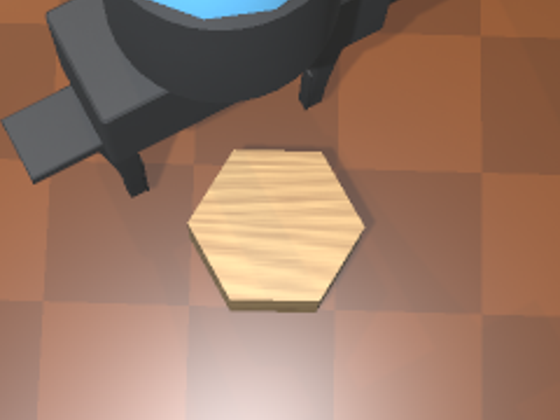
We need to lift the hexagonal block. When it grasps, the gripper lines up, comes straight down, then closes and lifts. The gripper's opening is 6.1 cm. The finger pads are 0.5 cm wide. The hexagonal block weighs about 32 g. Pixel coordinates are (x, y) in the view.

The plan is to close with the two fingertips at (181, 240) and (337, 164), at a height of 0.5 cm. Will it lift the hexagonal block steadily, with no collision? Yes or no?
Yes
